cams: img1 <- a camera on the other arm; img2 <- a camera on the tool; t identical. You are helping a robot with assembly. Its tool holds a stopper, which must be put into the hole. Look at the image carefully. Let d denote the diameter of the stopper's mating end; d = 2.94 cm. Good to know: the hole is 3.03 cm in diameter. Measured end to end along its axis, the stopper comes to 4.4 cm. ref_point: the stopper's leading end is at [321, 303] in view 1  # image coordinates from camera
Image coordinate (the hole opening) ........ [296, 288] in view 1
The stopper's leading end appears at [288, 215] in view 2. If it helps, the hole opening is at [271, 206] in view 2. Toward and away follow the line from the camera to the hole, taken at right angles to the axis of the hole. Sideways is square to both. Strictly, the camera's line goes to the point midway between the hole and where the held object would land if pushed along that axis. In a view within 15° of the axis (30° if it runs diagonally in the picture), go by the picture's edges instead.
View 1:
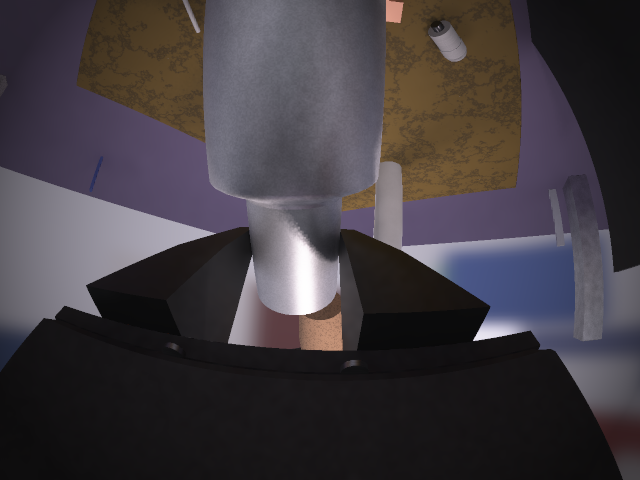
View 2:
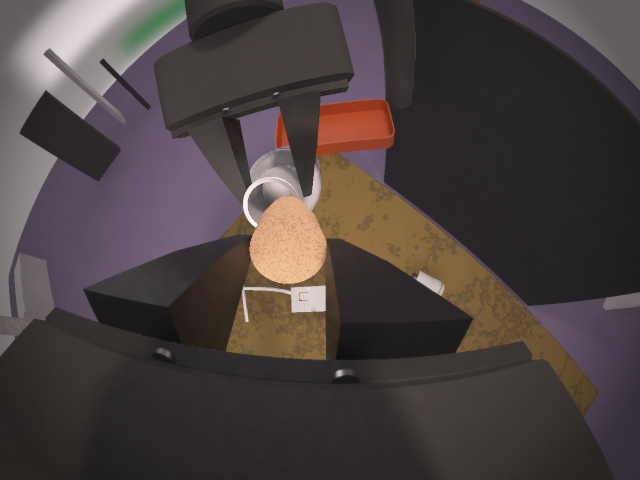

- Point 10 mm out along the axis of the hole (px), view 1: [297, 304]
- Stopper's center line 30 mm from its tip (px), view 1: [325, 340]
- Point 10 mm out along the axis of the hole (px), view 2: [268, 211]
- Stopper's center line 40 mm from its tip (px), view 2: [288, 246]
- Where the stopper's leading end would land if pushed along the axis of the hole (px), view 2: [290, 208]
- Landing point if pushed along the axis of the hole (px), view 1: [322, 283]

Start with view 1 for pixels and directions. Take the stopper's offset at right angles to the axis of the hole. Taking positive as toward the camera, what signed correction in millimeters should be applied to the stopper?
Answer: +3 mm

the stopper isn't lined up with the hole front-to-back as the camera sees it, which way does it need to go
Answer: forward, toward the camera

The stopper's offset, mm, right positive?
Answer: 12 mm

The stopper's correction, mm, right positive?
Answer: -12 mm

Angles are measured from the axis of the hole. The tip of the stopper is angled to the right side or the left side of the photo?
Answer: It is angled to the left side.

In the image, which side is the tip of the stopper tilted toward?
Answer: Left

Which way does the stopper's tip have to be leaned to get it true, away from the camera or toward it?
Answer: Away
